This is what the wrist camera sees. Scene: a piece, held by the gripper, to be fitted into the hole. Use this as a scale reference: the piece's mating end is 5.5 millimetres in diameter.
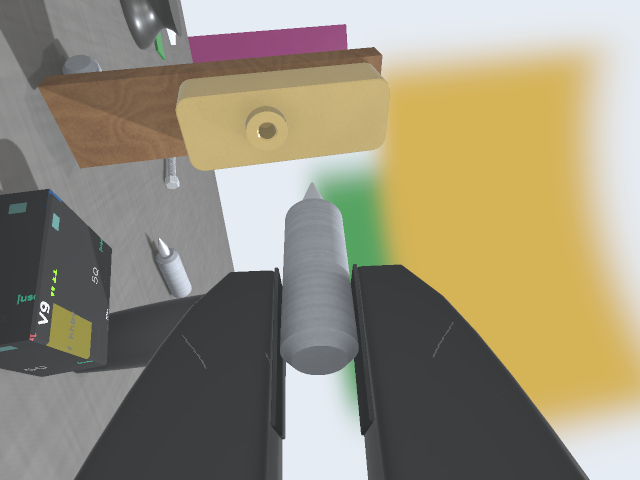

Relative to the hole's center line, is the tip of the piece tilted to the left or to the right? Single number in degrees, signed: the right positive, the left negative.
9
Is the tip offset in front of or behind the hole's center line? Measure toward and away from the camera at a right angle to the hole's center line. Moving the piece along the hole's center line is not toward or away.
In front
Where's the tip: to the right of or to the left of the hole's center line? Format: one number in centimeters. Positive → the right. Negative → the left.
0.9
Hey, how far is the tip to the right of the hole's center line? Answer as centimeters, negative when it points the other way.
0.9
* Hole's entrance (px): (267, 131)
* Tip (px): (312, 183)
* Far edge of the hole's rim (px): (269, 139)
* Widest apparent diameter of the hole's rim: 17 px
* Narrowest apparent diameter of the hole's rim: 16 px
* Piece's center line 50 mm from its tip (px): (319, 347)
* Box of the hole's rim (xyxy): [258, 123, 276, 139]
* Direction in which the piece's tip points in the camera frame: [-0.04, -0.68, 0.73]
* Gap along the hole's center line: 4.5 cm
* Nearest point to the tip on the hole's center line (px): (283, 205)
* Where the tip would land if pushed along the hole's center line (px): (289, 113)
